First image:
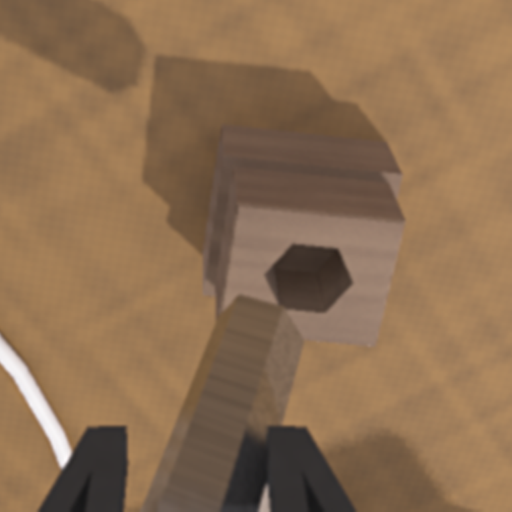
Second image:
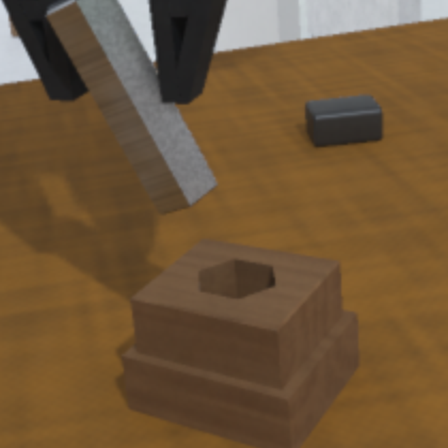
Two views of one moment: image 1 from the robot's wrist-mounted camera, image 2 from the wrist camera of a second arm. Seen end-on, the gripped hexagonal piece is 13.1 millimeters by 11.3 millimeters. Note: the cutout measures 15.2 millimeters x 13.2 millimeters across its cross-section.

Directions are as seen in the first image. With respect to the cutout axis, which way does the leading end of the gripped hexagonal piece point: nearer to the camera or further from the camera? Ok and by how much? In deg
Nearer, 5.2°
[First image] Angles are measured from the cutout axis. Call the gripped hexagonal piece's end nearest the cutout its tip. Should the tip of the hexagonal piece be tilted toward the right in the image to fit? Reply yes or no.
no
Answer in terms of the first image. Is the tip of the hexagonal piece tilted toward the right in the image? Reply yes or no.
yes
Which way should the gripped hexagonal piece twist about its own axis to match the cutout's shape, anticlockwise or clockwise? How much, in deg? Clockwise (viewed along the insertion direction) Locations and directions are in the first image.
Clockwise, 6.9°
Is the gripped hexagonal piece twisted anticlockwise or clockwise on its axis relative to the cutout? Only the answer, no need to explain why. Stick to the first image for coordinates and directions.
Anticlockwise
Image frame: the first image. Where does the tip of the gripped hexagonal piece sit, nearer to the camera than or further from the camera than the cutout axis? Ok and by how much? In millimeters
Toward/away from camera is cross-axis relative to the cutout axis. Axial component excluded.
Nearer, 4.6 mm
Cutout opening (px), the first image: (308, 279)
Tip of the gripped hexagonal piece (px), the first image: (261, 325)
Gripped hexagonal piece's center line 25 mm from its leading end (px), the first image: (204, 496)
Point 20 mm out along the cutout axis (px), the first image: (329, 377)
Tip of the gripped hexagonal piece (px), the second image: (187, 195)
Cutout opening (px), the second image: (235, 278)
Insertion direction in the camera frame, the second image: [0.13, 0.93, 0.34]
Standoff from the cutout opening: 13.7 mm
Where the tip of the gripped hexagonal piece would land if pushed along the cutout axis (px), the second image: (194, 264)
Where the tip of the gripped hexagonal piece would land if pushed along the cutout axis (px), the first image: (254, 263)
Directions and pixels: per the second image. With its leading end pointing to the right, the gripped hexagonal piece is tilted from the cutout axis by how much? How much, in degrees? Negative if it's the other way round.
21.9
